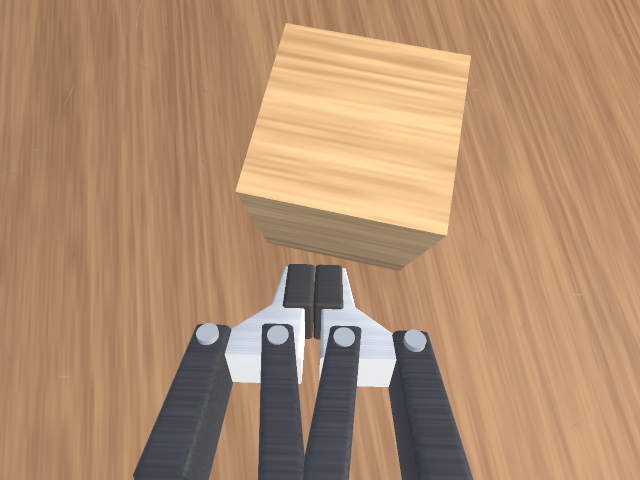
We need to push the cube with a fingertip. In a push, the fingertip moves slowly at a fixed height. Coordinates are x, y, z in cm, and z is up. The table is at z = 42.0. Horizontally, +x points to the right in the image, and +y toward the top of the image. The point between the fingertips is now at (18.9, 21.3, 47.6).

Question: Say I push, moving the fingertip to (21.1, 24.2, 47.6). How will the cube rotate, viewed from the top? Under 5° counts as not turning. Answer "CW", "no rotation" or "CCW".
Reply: CCW

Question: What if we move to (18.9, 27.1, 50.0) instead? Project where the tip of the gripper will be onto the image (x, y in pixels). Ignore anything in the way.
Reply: (314, 44)

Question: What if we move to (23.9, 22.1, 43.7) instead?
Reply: (442, 275)

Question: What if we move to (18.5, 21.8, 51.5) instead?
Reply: (291, 225)

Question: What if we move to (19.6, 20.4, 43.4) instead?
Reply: (334, 317)
